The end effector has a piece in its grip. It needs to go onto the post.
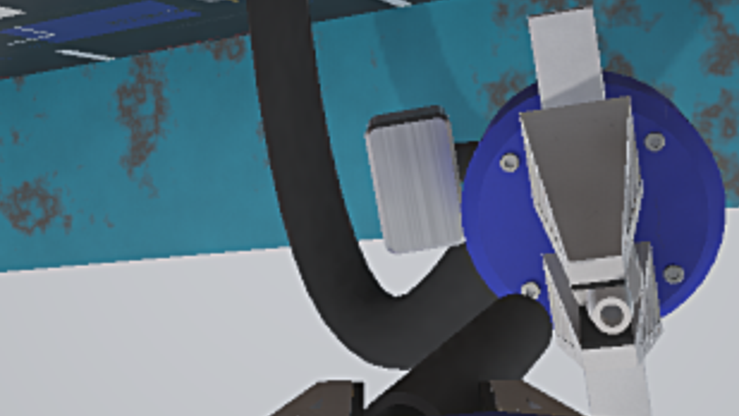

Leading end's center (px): [518, 327]
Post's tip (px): [612, 315]
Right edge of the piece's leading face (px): [553, 330]
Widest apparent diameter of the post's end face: 38 px
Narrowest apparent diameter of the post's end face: 35 px
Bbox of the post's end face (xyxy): [593, 297, 630, 333]
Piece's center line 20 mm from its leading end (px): [485, 359]
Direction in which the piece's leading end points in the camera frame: [0.36, -0.07, 0.93]
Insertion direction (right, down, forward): [0.18, -0.10, 0.98]
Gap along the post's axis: 13 mm
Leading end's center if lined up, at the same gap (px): [615, 337]
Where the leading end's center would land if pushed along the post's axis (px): [522, 306]
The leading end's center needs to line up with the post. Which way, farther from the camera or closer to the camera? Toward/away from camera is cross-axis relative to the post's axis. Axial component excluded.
Farther
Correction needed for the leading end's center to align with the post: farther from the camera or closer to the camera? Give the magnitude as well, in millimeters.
1 mm farther
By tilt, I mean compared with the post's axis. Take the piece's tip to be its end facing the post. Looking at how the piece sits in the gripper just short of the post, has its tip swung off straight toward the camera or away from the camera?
Its tip has swung 2° away from the camera.
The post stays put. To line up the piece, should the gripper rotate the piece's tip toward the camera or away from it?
Rotate the tip 2° toward the camera.
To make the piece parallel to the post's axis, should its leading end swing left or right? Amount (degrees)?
11° left
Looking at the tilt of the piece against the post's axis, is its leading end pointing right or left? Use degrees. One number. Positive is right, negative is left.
+11
